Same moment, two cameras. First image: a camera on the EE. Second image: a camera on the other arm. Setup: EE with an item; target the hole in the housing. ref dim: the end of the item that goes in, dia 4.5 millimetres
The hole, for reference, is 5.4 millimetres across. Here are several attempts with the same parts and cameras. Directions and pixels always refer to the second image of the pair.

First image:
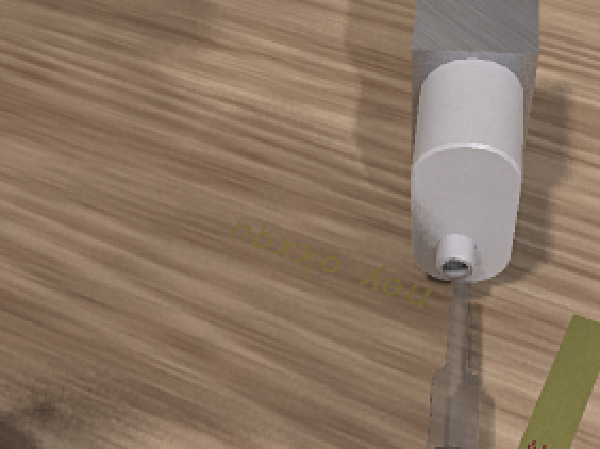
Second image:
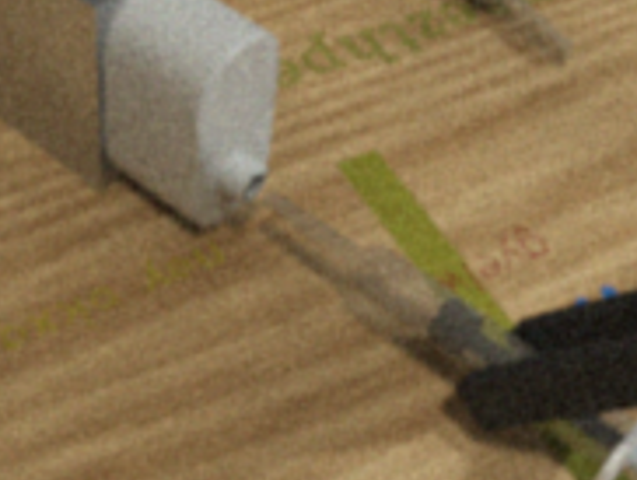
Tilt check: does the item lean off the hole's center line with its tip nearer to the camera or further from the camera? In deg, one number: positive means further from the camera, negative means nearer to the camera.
0

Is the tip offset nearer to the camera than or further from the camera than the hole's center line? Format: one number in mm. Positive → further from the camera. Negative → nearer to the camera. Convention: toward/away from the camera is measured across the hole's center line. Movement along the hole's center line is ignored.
3.0

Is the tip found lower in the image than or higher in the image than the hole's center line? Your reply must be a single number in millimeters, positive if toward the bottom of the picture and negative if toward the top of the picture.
0.4

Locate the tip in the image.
x=267, y=197

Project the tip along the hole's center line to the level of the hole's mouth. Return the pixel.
x=259, y=191

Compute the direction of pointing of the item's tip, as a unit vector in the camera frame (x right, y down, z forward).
[-0.74, -0.57, 0.35]

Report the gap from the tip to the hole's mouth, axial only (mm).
1.9

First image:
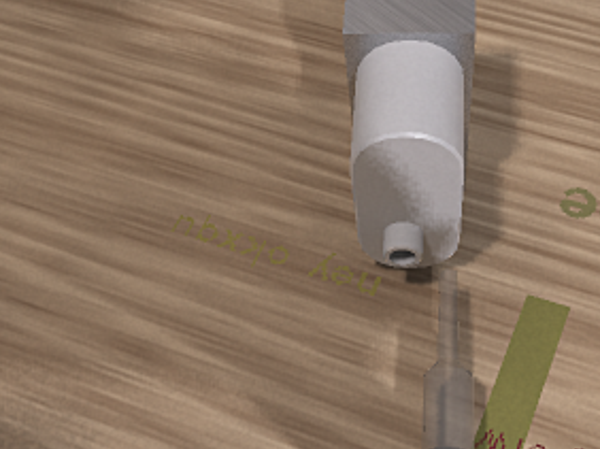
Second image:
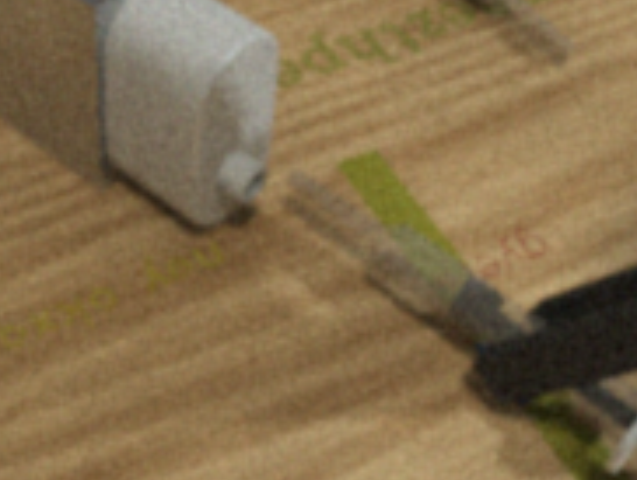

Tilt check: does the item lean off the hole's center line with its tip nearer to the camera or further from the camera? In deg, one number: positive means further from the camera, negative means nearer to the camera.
0

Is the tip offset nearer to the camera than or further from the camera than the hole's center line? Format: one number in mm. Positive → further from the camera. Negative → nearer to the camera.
8.6

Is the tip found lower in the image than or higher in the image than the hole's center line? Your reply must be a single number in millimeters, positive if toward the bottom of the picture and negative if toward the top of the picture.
-5.3

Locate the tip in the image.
x=292, y=176

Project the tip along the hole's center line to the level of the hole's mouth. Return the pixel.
x=286, y=172

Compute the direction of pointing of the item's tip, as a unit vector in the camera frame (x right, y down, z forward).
[-0.74, -0.59, 0.34]

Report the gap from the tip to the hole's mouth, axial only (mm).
1.3

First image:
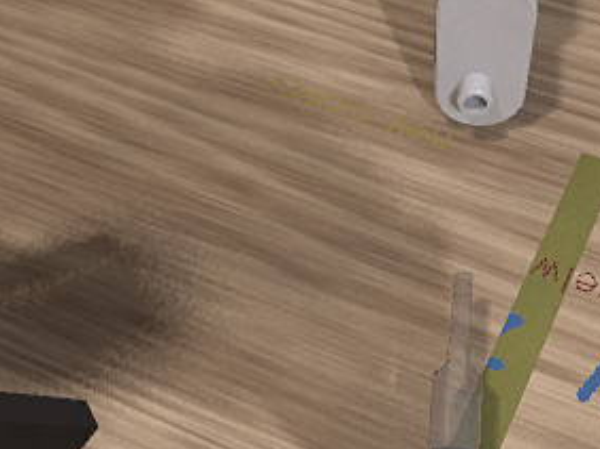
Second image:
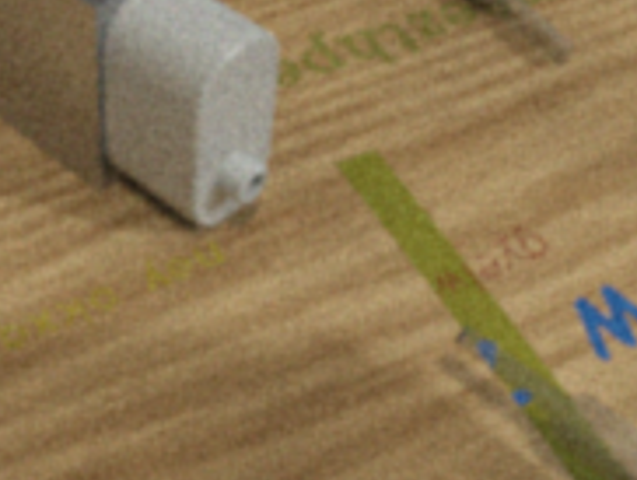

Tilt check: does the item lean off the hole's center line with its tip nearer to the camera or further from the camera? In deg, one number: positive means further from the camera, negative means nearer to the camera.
0

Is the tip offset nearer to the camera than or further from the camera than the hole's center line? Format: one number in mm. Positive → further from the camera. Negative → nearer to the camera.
0.0

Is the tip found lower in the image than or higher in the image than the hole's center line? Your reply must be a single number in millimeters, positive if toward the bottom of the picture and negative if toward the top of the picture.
0.0

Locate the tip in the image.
x=461, y=334

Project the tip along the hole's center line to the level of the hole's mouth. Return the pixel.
x=254, y=186

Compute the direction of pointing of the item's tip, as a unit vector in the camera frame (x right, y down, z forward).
[-0.74, -0.59, 0.34]

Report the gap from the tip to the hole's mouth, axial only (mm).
45.8

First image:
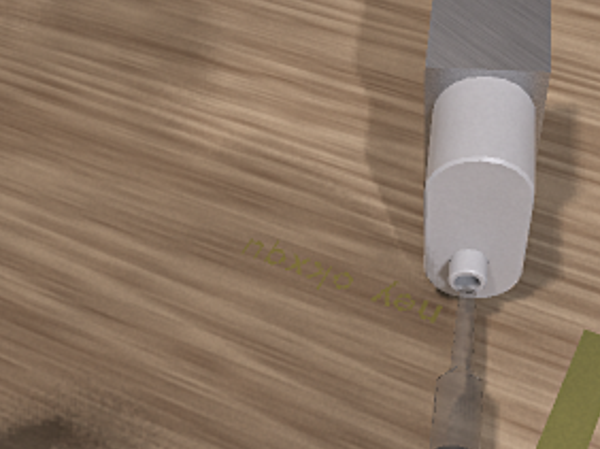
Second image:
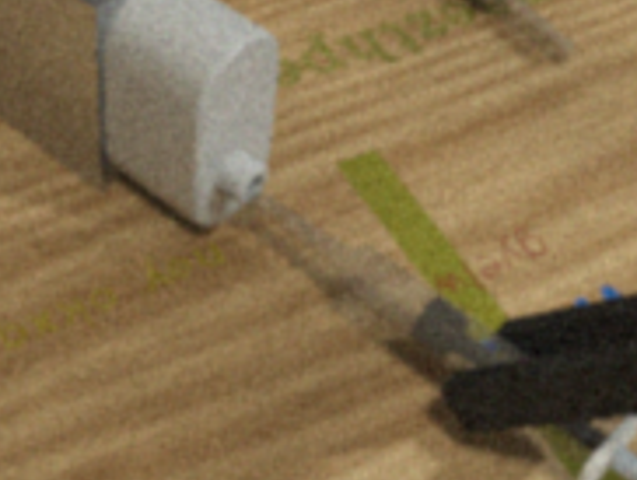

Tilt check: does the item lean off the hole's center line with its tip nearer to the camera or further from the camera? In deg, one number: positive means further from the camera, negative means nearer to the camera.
3

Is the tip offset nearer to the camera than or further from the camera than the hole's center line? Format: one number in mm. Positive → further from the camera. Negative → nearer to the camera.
2.7

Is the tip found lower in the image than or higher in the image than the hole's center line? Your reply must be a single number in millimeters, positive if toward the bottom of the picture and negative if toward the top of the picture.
1.6

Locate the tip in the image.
x=255, y=197

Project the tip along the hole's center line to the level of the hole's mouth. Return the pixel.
x=254, y=197

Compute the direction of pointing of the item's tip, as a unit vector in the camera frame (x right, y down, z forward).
[-0.72, -0.57, 0.38]

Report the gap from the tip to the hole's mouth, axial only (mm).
0.2
